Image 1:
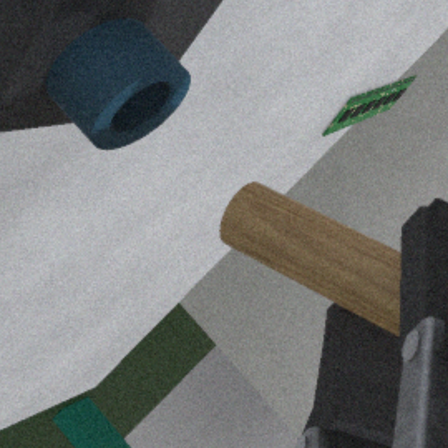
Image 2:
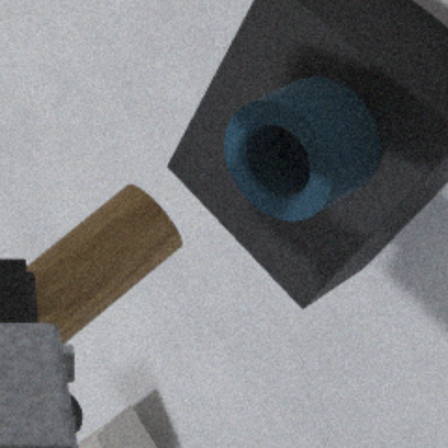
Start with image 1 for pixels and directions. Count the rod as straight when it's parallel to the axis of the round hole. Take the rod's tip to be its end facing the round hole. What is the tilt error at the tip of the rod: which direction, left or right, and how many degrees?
Left, 18°
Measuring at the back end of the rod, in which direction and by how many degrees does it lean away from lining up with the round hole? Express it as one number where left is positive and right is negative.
-18°
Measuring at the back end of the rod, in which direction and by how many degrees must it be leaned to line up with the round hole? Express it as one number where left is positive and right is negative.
+18°
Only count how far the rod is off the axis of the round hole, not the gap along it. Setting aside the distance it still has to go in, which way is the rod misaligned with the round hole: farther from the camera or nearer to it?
Farther
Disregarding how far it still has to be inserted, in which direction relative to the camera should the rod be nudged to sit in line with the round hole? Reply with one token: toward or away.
toward
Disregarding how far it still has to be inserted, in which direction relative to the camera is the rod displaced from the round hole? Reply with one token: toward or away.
away
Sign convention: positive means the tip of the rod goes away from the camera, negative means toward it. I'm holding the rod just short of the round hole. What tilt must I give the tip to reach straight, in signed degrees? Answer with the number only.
-16
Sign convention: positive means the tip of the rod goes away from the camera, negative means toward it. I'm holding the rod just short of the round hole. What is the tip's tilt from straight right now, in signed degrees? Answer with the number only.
16
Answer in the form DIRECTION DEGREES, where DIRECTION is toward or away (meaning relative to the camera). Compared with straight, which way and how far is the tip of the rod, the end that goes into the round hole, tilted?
away 16
